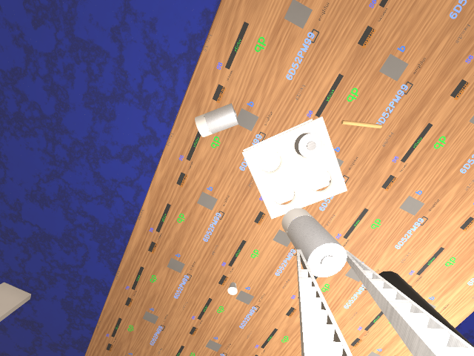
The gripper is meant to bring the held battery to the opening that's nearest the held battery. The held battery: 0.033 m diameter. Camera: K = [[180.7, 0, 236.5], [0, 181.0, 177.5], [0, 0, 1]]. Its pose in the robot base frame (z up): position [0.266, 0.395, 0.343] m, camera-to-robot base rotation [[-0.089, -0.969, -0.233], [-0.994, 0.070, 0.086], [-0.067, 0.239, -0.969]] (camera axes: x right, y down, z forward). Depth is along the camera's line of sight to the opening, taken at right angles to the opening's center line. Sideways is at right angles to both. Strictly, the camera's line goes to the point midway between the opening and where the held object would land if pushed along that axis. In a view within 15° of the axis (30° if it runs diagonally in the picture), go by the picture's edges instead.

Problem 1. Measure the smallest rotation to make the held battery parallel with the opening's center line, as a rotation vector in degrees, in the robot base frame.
[-9, 4, 0]

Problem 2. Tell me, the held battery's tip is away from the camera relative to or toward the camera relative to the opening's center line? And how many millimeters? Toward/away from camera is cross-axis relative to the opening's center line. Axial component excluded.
2.9 mm away

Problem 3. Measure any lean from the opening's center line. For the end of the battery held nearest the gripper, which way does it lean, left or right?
right

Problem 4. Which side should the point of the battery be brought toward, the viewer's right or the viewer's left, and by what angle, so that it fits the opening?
The viewer's right, 7°

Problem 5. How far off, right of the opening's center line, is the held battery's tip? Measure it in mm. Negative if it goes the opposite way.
-1.8

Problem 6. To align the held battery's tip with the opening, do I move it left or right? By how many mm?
1.8 mm right

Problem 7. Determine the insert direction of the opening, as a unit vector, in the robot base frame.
[0.00, 0.00, -1.00]

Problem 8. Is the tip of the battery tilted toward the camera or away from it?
toward

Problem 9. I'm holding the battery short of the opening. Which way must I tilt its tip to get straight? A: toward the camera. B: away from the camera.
B

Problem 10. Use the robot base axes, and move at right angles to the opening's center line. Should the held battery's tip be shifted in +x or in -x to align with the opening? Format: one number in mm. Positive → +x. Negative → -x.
3.4

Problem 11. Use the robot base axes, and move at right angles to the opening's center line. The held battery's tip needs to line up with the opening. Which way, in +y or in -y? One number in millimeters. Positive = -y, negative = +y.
0.4

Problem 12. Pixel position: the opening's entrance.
x=283, y=194

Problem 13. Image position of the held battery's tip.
x=296, y=221

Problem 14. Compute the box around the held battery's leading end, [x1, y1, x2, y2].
[281, 207, 310, 234]

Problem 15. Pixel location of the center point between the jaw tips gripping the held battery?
x=321, y=251

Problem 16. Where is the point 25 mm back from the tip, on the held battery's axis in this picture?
x=306, y=234

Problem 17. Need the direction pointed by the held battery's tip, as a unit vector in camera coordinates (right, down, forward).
[-0.10, -0.29, 0.95]

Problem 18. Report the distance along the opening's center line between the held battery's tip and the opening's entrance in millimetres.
Unclear from this far: roughly 56 to 86 mm. A closer look would settle it.

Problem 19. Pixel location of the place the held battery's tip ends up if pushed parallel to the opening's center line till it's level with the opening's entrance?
x=283, y=196

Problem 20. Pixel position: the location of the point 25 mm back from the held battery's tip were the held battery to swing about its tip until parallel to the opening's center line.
x=302, y=233
